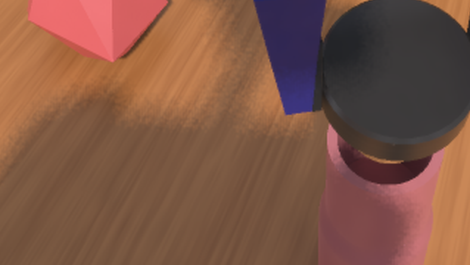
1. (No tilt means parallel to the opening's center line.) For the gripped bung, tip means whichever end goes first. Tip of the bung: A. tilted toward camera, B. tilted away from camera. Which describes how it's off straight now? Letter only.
B
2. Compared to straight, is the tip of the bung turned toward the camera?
No
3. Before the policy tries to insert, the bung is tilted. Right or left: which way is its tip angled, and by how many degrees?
Left, 2 degrees
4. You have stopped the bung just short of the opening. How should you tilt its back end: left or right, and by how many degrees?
Left, 2°
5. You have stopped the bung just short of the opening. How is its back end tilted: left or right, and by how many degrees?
Right, 2°
